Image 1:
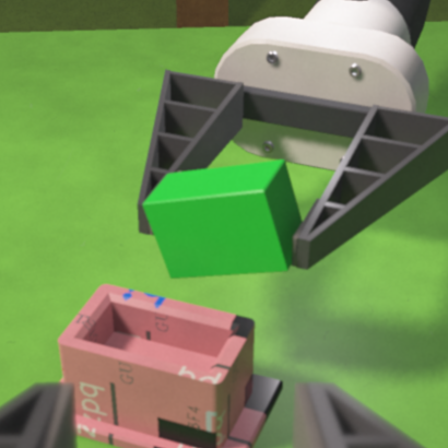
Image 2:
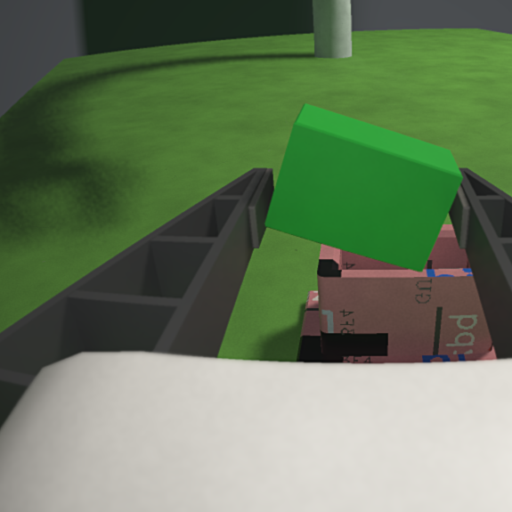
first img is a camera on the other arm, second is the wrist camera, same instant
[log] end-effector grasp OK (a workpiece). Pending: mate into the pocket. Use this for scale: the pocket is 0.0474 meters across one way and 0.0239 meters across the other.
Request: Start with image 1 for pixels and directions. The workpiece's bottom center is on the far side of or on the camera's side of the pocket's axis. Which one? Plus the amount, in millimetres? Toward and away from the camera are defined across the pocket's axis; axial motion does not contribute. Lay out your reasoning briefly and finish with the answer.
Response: Image 1: bottom at (238, 259), pocket at (157, 331)
Image 2: bottom at (345, 233), pocket at (408, 248)
Let g be the gap along the axis, d the offset away from image 1's camera, and s the offset to the right in image 1
s ≈ 28.5 mm
In image 1 it looks 23.6 mm out along the axis: 0.78 g + 0.63 d - 0.03 s = 23.6
In image 2 it looks 3.6 mm out along the axis: 0.87 g - 0.43 d - 0.22 s = 3.6
Solving: g = 18.9 mm, d = 15.4 mm
Answer: 15.4 mm to the far side
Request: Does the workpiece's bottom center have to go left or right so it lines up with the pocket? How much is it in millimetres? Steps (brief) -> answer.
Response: Bottom at (238, 259), pocket at (157, 331)
Gap along the axis ≈ 19.0 mm
Pushed straight in, it lands at (237, 302)
Its miss has a component of 80.4 px right
Scale that way ≈ 2.82 px/mm
Offset = 80.4 / 2.82 = 28.5 mm
Answer: 28.5 mm left
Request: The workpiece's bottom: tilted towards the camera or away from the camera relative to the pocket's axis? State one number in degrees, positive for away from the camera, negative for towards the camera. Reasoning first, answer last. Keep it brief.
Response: If it were straight, the workpiece would be seen about 55° from end-on
It's seen about 63° from end-on
Its top leans 63 - 55 = 8° away from the camera, so its bottom points towards the camera
Answer: -8
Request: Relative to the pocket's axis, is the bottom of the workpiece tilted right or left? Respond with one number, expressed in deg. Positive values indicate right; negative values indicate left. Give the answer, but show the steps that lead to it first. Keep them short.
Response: Bottom at (238, 259)
30 mm back along its center line: (212, 182)
If it were straight, that would be at (240, 183)
The difference has a component of 26.8 px left
At about 3.04 px/mm, that's 26.8 / 3.04 = 8.8 mm
Its top leans asin(8.8 / 30) = 17° that way, so its bottom points right
Answer: +17
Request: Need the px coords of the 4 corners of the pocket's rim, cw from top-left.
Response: (110, 296), (233, 326), (208, 368), (81, 335)
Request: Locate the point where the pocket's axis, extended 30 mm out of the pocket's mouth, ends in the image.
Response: (154, 259)
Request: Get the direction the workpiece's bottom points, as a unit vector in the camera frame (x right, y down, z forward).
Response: [0.30, 0.78, 0.55]
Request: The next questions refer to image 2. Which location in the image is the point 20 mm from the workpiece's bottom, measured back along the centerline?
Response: (367, 171)
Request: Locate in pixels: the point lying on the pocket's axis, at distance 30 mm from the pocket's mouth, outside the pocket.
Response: (411, 167)
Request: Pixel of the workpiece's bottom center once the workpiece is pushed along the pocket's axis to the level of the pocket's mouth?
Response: (346, 288)
